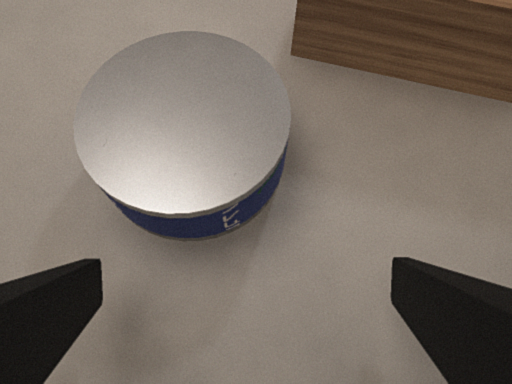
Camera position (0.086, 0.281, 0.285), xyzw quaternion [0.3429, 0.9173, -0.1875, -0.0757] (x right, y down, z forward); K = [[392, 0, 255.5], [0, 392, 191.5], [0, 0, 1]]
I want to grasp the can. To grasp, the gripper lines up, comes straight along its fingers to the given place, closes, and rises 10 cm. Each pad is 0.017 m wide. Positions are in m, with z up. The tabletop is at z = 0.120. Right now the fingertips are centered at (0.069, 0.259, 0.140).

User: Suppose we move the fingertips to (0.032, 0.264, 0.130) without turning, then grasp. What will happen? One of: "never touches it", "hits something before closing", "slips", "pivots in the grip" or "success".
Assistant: hits something before closing

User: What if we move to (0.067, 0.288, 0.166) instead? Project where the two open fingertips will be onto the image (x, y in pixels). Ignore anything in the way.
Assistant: (130, 335) and (501, 332)
